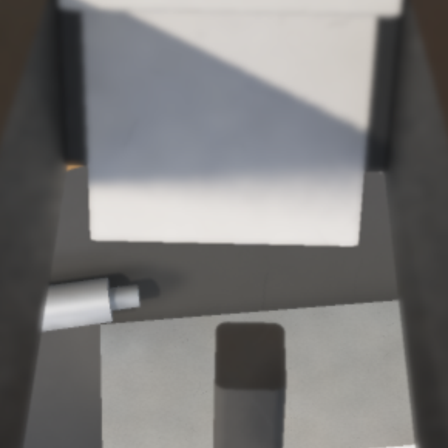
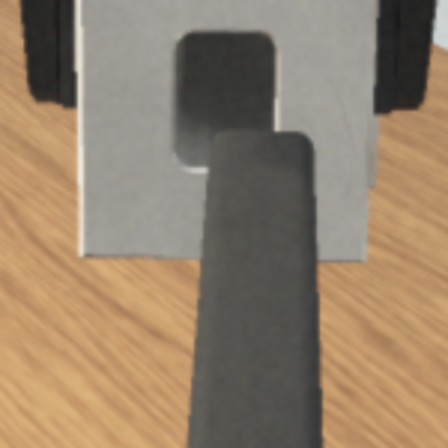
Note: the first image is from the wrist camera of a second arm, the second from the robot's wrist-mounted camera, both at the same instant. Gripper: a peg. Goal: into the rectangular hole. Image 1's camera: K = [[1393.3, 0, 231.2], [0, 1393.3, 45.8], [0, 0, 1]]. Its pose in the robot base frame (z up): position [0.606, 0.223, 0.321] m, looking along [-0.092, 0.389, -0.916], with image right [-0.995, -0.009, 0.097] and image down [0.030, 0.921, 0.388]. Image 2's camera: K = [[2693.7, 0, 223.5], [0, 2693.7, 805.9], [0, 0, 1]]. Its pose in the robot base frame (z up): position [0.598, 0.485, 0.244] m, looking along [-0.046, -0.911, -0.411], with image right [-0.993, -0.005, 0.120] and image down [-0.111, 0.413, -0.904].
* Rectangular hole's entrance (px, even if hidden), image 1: x=226, y=160
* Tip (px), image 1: x=250, y=355
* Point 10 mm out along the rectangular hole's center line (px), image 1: x=224, y=249
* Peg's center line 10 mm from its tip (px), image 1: x=247, y=429
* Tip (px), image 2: x=260, y=202
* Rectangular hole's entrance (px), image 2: x=225, y=102
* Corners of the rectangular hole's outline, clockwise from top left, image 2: x=175, y=32, x=277, y=34, x=273, y=170, x=174, y=168
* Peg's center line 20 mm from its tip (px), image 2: x=258, y=310
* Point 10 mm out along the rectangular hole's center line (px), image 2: x=222, y=143
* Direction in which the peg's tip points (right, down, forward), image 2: [0.02, -0.52, 0.85]
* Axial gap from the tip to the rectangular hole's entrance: 22.9 mm
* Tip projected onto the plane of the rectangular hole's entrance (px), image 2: x=262, y=101
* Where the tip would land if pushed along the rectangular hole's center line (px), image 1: x=257, y=162

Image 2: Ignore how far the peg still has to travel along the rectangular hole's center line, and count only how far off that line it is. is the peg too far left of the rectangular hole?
no

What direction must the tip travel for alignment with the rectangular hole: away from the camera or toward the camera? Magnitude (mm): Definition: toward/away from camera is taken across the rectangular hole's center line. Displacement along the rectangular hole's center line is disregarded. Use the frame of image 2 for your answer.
0.2 mm away

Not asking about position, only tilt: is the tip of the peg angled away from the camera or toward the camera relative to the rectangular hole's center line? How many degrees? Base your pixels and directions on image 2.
0°

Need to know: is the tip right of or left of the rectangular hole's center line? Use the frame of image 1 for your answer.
Right

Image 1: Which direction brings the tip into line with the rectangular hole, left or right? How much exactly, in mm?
2.8 mm left
